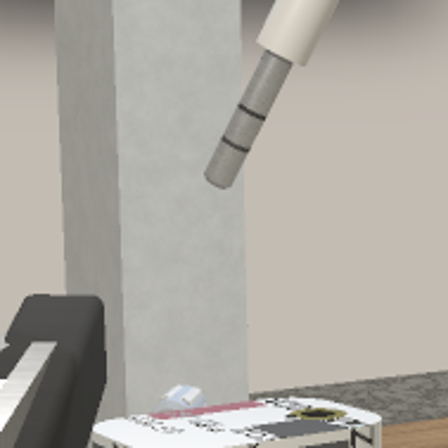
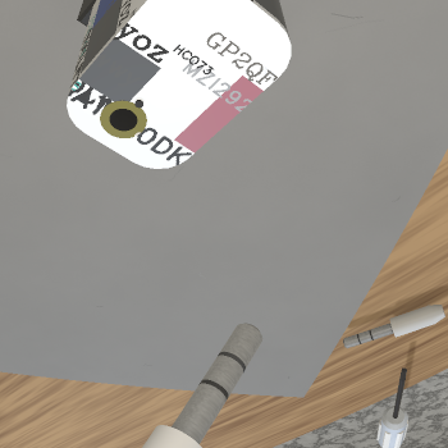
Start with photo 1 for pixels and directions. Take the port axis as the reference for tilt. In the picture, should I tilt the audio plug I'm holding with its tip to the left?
No

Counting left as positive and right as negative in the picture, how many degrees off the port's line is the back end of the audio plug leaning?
-28°

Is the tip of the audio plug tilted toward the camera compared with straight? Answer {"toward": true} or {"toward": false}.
{"toward": false}

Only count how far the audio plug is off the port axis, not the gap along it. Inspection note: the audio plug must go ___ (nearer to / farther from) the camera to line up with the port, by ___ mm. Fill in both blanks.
Nearer to, 31.4 mm

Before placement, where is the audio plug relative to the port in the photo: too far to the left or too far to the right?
It's too far to the left.

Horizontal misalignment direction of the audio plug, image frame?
left
